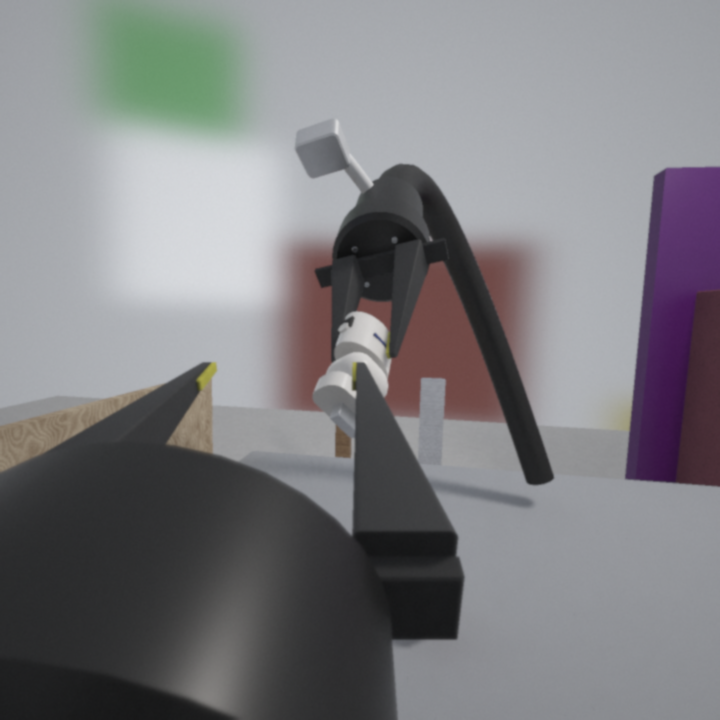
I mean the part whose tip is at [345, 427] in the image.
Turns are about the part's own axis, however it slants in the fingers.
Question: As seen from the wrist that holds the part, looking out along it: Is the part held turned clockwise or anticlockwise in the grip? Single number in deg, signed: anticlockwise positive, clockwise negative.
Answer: -21
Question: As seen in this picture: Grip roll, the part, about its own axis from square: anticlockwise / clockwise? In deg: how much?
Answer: 21 deg anticlockwise
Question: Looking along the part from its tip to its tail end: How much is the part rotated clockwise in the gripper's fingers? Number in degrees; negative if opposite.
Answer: -21
